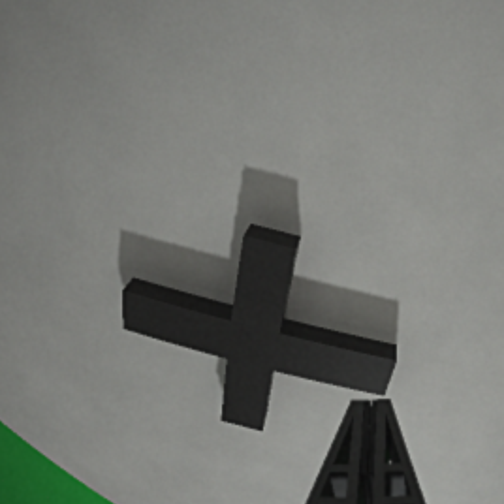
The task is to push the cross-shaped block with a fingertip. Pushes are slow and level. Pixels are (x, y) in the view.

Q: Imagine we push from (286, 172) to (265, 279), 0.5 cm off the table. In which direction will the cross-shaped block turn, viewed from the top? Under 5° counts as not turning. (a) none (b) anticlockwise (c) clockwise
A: a
